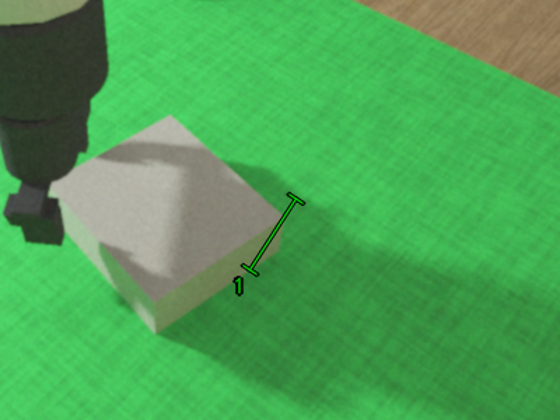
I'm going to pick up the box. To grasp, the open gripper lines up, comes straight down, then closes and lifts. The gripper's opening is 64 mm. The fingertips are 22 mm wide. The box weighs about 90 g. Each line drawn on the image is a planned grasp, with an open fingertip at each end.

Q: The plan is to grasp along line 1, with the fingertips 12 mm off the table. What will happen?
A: A finger hits the box on the way in.
